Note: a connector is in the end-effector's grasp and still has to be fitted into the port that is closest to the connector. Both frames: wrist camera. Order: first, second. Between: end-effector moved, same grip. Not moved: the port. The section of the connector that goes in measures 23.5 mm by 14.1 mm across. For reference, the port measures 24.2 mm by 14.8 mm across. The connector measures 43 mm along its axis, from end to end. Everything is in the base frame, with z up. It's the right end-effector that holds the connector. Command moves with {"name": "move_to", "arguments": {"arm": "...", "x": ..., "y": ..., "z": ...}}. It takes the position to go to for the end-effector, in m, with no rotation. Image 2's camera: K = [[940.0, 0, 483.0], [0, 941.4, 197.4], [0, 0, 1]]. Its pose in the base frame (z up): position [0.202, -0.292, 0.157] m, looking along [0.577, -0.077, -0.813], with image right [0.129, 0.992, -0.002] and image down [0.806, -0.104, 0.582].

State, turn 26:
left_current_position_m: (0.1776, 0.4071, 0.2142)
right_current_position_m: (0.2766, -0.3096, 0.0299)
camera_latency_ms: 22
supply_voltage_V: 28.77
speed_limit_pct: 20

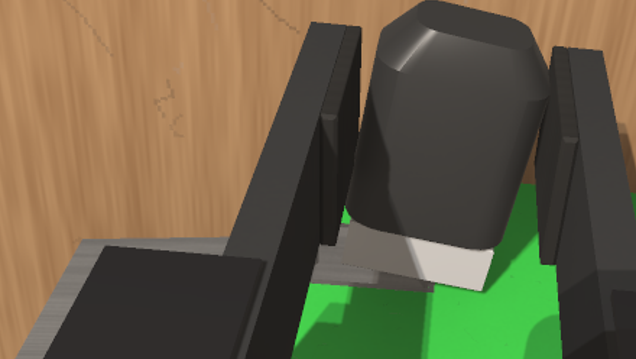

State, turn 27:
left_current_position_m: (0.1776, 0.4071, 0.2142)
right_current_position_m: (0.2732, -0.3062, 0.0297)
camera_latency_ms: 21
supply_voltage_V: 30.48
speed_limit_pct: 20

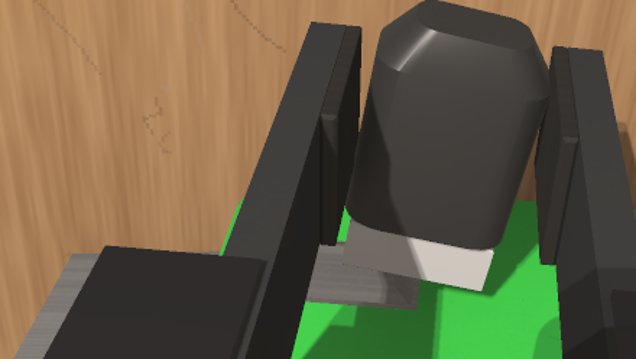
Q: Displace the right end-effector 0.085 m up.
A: {"name": "move_to", "arguments": {"arm": "right", "x": 0.2732, "y": -0.3062, "z": 0.1147}}
